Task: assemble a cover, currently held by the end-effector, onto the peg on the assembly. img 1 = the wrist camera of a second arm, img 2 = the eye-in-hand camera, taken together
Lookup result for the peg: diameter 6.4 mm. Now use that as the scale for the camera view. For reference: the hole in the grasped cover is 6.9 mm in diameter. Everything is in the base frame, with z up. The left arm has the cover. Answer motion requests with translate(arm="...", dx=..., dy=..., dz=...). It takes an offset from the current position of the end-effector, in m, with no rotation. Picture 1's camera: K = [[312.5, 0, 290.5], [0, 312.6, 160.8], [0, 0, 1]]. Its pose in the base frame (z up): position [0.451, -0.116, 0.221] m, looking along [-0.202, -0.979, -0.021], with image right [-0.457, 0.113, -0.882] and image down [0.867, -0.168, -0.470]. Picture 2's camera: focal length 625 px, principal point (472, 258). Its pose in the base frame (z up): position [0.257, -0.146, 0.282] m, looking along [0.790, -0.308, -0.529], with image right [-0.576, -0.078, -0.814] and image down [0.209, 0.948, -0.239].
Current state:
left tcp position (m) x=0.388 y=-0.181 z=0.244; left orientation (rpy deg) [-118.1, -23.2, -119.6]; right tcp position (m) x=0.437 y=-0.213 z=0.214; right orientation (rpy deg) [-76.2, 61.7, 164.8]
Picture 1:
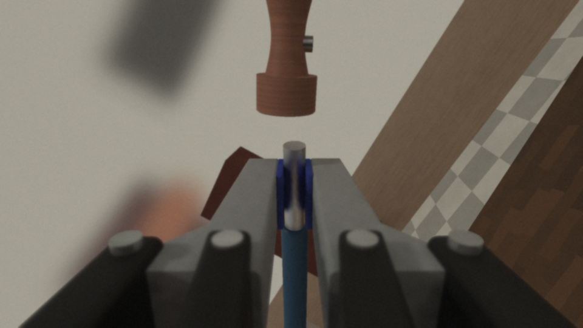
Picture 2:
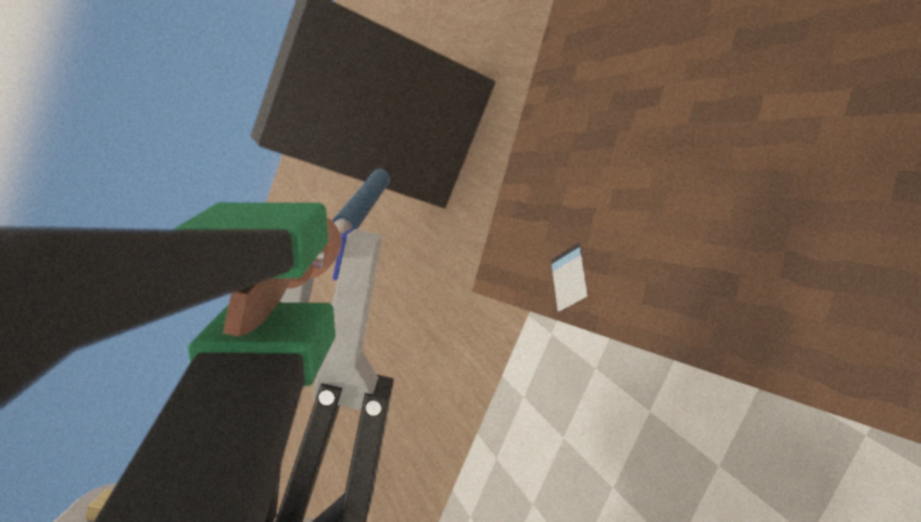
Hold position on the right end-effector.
translate(arm="right", dx=0.000, dy=0.000, dz=0.000)
